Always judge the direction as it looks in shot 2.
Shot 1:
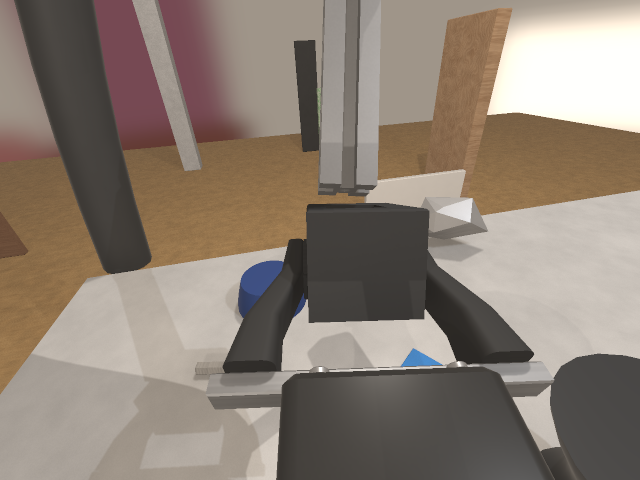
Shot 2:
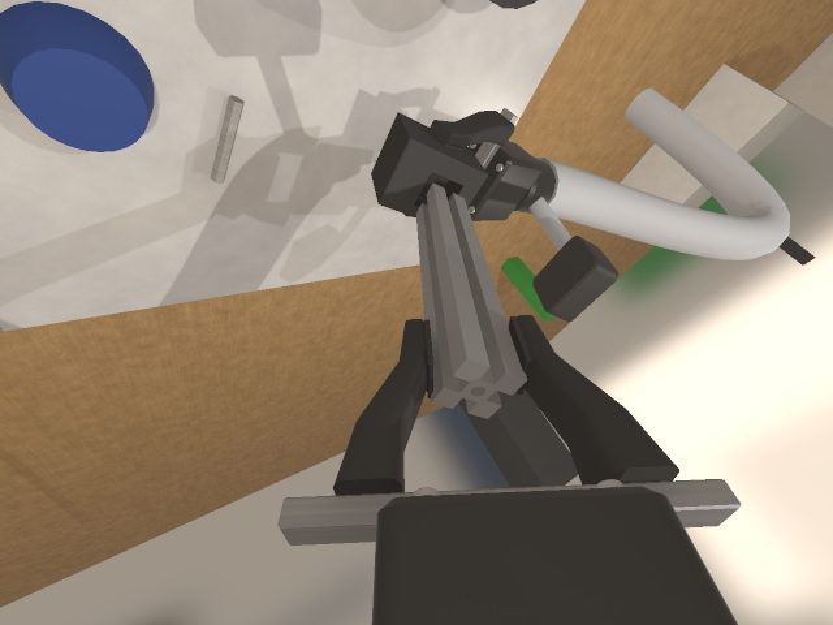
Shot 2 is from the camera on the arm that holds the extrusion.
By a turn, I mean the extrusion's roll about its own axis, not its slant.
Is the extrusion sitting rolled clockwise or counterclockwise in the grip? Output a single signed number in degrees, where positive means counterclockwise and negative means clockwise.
-28

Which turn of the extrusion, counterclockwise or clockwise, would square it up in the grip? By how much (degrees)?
28° counterclockwise
